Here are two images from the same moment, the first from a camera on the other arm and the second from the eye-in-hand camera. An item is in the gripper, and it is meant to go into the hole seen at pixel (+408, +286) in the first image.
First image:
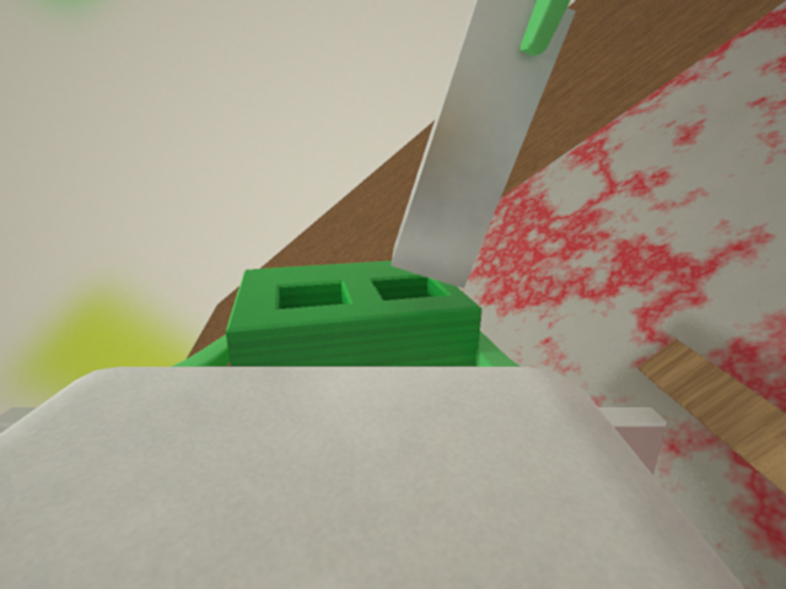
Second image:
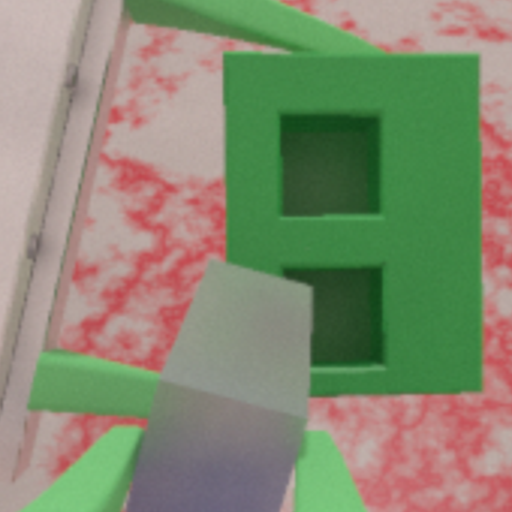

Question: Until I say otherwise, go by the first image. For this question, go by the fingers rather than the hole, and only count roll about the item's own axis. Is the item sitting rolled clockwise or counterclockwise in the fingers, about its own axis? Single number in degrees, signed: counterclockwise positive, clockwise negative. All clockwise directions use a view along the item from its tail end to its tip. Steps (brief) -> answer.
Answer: Across its tip, its midline runs from (392, 255) to (459, 276)
Square in the fingers, that would run from (393, 258) to (457, 273)
So it's rolled about 15° clockwise
So: -15

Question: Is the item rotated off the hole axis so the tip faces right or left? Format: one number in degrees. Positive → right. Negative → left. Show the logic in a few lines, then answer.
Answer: Tip at (426, 266)
50 mm back along its center line: (496, 72)
If it were straight, that would be at (434, 61)
The difference has a component of 62.4 px right
At about 4.29 px/mm, that's 62.4 / 4.29 = 14.5 mm
Its tail end leans asin(14.5 / 50) = 17° that way, so its tip points left
So: -17

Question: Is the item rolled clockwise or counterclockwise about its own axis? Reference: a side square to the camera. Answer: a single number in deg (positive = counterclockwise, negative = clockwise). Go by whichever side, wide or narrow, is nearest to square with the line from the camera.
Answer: +7

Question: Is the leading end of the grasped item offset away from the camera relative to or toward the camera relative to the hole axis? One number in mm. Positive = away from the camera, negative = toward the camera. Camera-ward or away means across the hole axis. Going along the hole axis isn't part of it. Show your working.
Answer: Tip at (426, 266), hole at (408, 286)
Gap along the axis ≈ 12.0 mm
Pushed straight in, it lands at (424, 305)
Its miss has a component of 19.3 px toward the camera
Scale that way ≈ 1.16 px/mm
Offset = 19.3 / 1.16 = 16.6 mm
So: -16.6

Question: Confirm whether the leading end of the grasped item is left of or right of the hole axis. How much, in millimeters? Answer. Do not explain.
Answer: Right, 5.3 mm

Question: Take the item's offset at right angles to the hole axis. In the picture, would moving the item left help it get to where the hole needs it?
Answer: Yes

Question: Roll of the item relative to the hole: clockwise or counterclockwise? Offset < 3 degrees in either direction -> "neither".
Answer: Clockwise
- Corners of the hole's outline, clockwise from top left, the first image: (371, 278), (427, 274), (448, 294), (384, 299)
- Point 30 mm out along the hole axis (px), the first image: (410, 192)
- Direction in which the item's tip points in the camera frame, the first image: [-0.30, 0.89, 0.35]
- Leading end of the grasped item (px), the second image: (248, 320)
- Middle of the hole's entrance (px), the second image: (333, 317)
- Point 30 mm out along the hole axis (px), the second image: (350, 320)
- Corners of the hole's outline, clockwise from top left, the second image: (282, 268), (382, 266), (384, 366), (284, 368)
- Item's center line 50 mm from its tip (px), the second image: (224, 426)
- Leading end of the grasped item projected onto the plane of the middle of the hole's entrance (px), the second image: (247, 319)

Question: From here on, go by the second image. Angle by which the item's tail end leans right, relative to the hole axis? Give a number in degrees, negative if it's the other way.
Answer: -4
